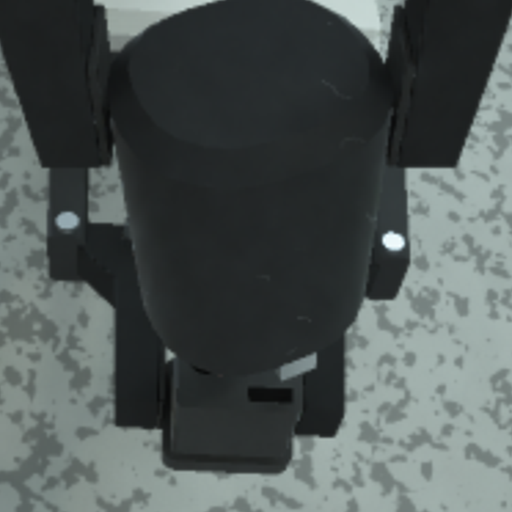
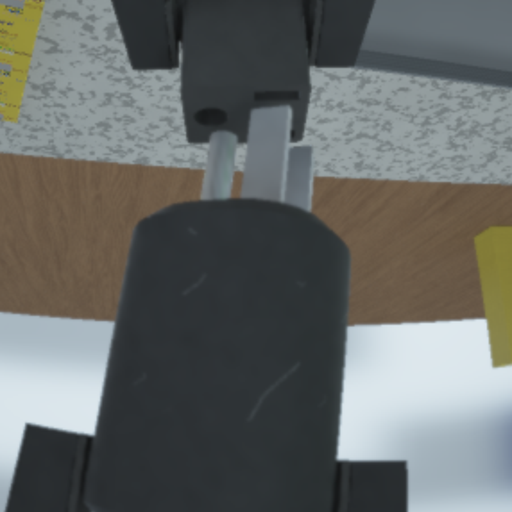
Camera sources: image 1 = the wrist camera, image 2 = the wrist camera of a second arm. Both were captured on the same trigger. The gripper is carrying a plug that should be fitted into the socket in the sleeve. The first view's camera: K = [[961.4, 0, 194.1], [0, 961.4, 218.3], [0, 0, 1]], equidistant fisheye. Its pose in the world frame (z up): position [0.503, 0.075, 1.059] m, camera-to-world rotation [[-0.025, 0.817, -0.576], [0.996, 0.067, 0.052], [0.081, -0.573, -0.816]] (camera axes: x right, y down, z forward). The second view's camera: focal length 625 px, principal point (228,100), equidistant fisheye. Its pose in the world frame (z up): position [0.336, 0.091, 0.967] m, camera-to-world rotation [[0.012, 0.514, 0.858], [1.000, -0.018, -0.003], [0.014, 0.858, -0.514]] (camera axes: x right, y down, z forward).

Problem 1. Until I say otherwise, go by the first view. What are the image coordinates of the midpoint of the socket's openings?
(240,360)
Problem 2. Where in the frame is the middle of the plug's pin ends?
(252,352)
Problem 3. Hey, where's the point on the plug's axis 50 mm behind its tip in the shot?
(250,151)
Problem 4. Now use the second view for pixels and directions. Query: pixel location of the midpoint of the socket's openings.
(245,116)
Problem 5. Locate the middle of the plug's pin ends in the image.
(256,132)
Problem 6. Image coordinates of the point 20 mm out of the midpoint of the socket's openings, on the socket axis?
(248,225)
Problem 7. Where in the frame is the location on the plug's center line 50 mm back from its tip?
(217,436)
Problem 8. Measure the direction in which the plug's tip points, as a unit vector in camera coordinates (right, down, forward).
[0.12, -0.83, 0.55]
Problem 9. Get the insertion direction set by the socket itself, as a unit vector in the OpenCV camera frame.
[-0.01, -0.84, 0.55]
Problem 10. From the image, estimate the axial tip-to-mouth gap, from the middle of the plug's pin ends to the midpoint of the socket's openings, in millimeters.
3.1 mm
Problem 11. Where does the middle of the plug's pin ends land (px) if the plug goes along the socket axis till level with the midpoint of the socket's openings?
(255,116)
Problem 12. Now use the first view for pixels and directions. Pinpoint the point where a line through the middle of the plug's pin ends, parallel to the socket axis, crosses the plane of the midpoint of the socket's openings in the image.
(250,361)
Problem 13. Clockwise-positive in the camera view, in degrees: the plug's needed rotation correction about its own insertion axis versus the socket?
23°
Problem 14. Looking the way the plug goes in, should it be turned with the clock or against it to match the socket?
With it
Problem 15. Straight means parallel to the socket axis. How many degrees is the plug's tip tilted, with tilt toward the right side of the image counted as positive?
8°
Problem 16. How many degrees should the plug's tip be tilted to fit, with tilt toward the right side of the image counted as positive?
-8°
